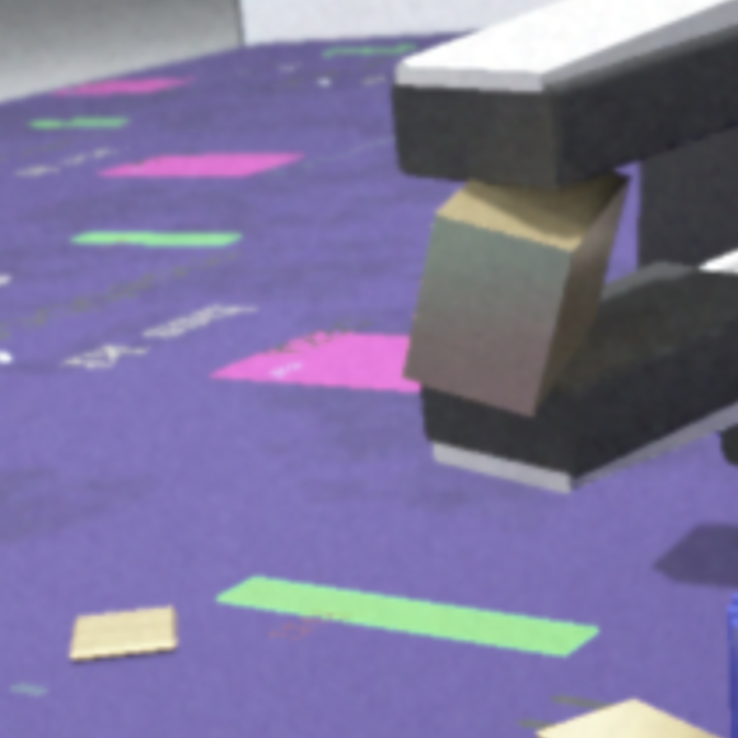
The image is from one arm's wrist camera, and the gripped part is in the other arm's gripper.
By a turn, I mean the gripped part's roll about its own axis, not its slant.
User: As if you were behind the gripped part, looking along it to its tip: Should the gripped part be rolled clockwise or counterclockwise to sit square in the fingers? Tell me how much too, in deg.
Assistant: Clockwise, 17.4°

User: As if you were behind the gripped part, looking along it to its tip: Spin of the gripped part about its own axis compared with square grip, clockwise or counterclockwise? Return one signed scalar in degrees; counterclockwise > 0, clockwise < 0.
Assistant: 17.4

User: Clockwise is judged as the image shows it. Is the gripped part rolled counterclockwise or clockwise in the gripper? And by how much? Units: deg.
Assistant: Clockwise, 17.4°
